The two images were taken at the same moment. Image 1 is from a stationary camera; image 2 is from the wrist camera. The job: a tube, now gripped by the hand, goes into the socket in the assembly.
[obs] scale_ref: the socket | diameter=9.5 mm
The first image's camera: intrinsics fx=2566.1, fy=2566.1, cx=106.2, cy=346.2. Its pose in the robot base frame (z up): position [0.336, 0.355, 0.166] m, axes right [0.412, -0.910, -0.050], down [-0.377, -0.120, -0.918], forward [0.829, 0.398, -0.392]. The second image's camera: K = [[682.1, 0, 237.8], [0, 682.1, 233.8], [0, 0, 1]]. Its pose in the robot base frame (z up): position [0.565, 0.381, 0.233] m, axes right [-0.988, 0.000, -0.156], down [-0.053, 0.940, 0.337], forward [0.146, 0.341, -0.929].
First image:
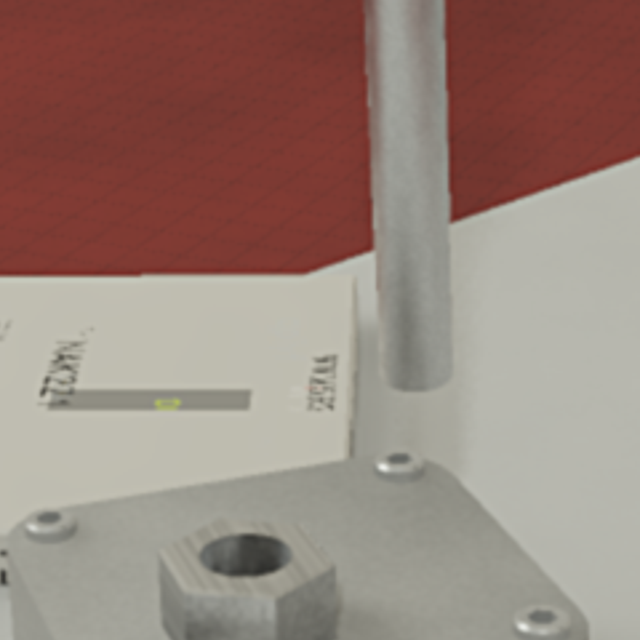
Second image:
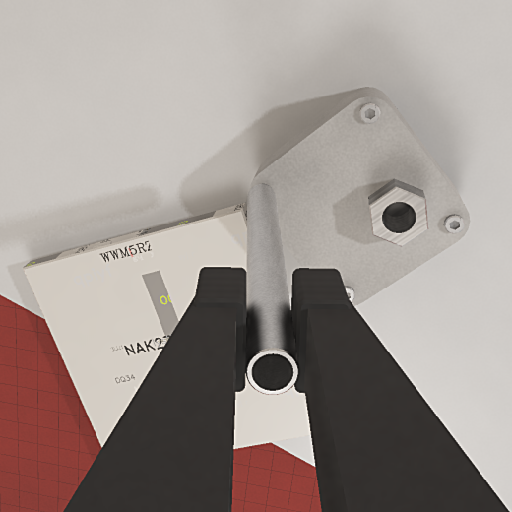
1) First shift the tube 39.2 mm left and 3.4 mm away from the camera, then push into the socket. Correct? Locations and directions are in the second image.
Not yet. That move goes the wrong way. Swing the tube's rear end 8° left, pivoting on its tip. Shift the tube 39.2 mm right and 3.4 mm away from the camera. Then slide it straight in.
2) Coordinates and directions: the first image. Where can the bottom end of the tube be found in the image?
(416, 373)
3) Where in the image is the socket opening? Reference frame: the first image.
(245, 555)
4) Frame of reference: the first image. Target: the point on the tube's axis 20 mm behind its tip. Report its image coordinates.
(411, 215)
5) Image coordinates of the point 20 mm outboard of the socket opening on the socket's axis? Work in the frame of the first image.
(239, 373)
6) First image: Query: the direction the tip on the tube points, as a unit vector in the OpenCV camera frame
[0.09, 0.85, 0.51]
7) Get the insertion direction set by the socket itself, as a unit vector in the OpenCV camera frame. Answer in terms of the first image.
[0.05, 0.92, 0.39]
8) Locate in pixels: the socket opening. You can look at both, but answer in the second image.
(398, 217)
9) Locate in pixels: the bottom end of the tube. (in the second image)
(261, 197)
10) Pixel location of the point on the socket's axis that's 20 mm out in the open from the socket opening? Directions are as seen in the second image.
(403, 242)
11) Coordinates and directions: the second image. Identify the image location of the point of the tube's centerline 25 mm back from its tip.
(263, 225)
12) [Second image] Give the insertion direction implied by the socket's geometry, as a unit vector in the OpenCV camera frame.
[0.16, -0.34, 0.93]
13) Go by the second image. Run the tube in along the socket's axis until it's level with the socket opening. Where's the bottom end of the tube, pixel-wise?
(263, 193)
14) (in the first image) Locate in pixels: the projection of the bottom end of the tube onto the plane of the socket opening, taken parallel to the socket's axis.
(416, 408)
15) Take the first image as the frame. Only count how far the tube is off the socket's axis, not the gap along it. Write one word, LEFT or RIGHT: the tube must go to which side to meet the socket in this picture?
LEFT
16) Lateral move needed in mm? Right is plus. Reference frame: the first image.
-18.4 mm
